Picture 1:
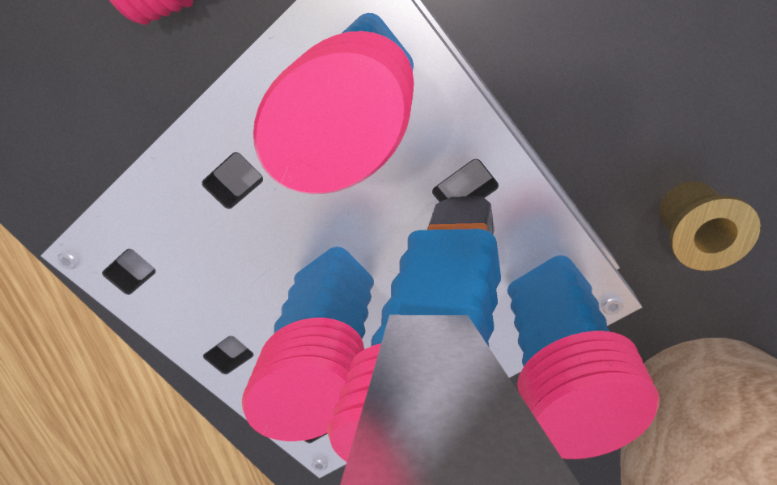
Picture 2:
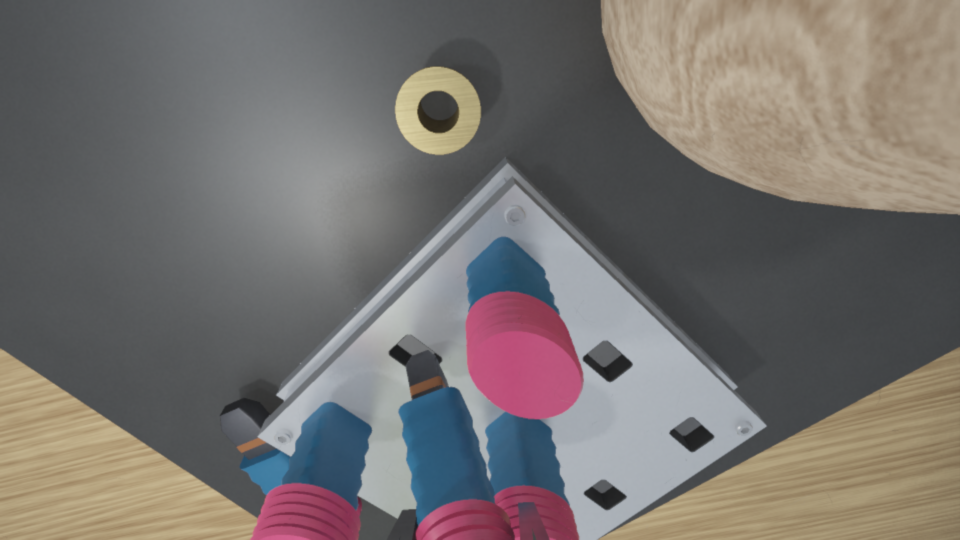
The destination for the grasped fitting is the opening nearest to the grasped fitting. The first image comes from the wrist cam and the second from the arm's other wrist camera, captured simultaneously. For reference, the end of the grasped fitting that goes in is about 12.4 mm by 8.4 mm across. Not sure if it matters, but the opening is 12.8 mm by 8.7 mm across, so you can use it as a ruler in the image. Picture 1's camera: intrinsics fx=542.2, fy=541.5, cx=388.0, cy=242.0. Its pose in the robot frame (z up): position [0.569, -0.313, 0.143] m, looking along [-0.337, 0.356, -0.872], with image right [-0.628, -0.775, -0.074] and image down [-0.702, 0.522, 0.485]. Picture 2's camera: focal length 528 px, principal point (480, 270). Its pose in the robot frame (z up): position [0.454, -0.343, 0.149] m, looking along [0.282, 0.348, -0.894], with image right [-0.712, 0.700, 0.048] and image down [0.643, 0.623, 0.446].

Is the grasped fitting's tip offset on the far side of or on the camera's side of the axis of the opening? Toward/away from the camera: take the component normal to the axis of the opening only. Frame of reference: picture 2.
camera's side

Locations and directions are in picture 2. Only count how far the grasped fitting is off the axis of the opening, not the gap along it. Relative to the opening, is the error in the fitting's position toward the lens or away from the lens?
Toward the lens

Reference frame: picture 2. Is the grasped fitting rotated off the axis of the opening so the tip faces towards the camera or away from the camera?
towards

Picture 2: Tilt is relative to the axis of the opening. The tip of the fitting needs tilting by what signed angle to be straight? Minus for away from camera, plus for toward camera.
-8°

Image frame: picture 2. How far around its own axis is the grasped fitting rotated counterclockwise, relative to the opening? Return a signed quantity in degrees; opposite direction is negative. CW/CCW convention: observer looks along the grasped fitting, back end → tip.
-29

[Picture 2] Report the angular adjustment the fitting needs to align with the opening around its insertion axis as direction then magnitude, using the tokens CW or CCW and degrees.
CCW 29

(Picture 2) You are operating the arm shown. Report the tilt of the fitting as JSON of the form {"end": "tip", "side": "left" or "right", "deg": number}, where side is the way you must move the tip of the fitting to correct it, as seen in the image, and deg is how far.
{"end": "tip", "side": "right", "deg": 13}

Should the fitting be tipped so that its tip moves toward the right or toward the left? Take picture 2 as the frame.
Its tip should move toward the right.

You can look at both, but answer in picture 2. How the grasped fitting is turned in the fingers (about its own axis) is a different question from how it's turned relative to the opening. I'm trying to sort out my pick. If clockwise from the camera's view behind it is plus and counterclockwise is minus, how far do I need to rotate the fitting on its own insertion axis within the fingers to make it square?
9°

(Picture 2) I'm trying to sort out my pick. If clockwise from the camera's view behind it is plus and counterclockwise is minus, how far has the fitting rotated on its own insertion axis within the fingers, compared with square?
-9°
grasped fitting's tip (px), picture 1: (467, 205)
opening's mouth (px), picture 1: (465, 188)
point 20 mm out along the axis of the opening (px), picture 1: (470, 228)
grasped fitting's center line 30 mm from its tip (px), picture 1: (444, 298)
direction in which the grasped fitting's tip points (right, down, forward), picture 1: [0.25, -0.62, 0.74]
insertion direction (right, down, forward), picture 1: [0.07, -0.48, 0.87]
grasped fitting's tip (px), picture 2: (424, 362)
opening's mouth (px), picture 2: (415, 356)
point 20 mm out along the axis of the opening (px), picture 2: (410, 404)
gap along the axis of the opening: 3.8 mm
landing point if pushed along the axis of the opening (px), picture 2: (424, 353)
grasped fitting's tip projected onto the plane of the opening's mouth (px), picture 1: (466, 199)

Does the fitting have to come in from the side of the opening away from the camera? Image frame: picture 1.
Yes

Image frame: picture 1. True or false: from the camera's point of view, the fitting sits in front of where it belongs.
False
